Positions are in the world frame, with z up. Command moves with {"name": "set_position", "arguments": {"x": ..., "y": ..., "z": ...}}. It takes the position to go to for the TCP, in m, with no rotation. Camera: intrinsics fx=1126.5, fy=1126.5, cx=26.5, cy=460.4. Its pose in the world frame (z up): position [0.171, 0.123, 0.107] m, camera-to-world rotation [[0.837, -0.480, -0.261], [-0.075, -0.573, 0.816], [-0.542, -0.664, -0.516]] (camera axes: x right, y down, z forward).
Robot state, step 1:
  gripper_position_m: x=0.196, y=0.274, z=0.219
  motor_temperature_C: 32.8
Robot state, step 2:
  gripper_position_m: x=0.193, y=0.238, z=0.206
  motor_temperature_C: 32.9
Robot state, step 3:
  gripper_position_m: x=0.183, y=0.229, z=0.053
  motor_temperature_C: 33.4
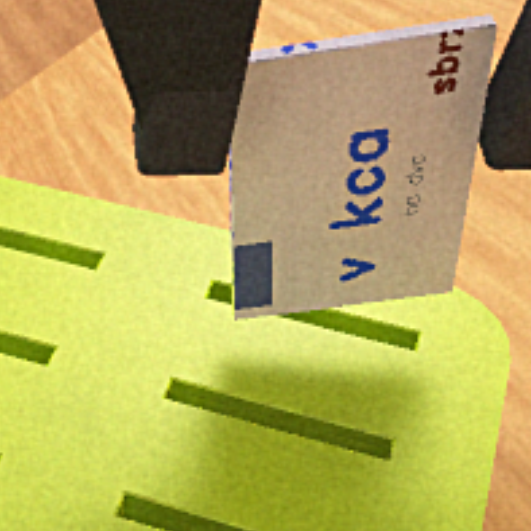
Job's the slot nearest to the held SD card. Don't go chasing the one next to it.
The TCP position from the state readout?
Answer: x=0.183, y=0.229, z=0.053
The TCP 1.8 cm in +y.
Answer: {"name": "set_position", "arguments": {"x": 0.183, "y": 0.247, "z": 0.053}}
